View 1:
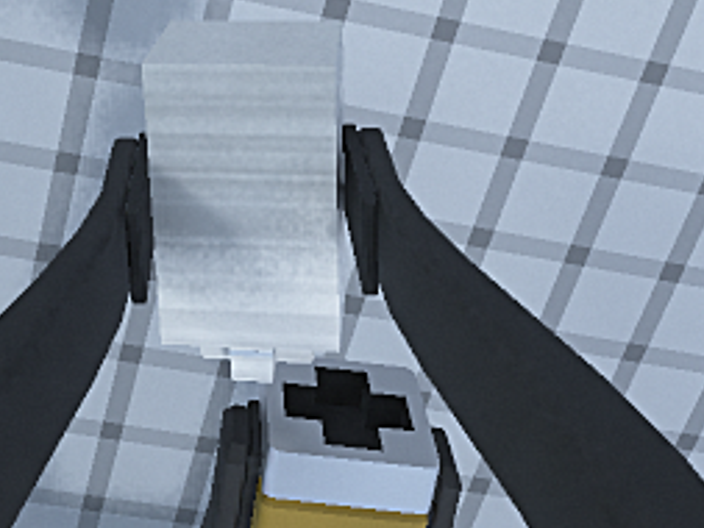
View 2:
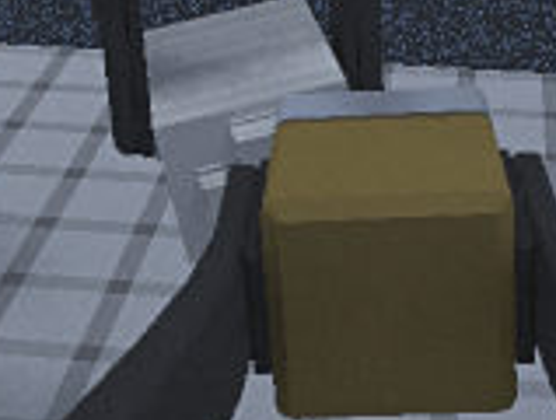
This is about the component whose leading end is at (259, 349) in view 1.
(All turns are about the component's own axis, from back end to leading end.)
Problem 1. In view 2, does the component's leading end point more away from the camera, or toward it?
toward
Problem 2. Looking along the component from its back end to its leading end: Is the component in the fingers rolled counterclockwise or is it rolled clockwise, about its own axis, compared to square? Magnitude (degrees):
8° clockwise
